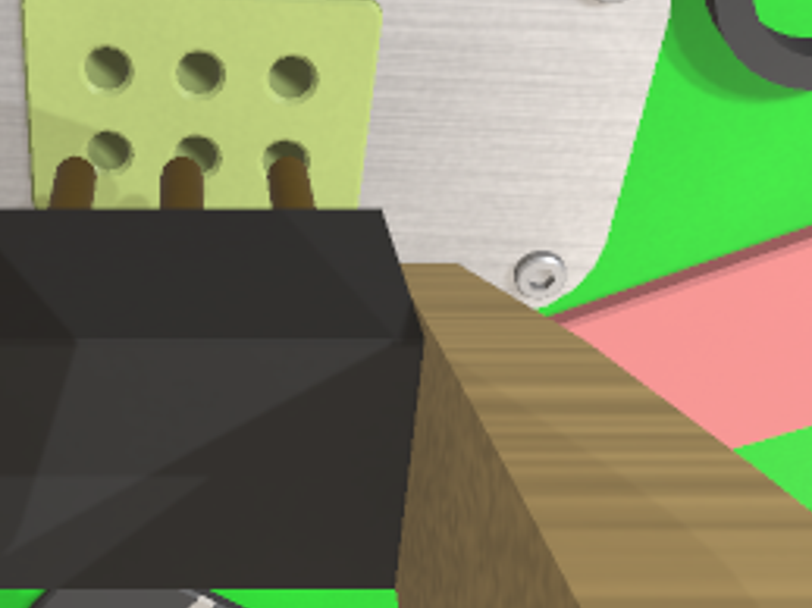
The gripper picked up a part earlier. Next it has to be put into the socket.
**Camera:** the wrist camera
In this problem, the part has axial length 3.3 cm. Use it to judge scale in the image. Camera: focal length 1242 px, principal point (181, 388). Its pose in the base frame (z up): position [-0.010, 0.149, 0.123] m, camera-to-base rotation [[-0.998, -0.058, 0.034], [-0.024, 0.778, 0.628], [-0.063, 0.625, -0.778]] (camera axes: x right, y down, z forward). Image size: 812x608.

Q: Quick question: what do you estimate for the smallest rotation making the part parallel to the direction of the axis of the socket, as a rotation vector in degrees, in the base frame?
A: [-7, 3, 0]
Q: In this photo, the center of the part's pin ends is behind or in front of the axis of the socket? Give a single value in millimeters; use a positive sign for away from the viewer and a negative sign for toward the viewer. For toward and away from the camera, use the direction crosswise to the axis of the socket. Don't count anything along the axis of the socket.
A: 0.0
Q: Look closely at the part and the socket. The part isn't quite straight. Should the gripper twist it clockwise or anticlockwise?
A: clockwise
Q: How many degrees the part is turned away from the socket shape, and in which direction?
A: 2° counterclockwise
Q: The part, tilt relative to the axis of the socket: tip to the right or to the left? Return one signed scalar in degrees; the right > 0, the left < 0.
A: -3
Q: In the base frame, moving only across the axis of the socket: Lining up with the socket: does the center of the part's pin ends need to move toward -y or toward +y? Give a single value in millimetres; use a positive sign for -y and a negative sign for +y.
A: 0.0
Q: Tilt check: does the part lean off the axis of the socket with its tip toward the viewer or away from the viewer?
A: away
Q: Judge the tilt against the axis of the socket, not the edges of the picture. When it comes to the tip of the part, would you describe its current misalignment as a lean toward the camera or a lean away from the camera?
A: Away
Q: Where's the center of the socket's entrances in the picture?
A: (196, 117)
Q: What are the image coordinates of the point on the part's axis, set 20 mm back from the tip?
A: (181, 355)
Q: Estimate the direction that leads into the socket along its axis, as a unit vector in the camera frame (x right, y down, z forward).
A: [0.06, -0.63, 0.78]
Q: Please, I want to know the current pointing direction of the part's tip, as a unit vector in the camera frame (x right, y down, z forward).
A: [0.00, -0.53, 0.85]
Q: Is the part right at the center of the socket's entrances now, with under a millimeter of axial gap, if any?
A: no
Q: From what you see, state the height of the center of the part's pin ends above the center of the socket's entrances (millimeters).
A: 18.1
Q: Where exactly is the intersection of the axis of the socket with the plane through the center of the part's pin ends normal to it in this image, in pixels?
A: (183, 224)
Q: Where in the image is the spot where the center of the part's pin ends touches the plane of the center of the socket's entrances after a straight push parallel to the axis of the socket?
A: (194, 117)
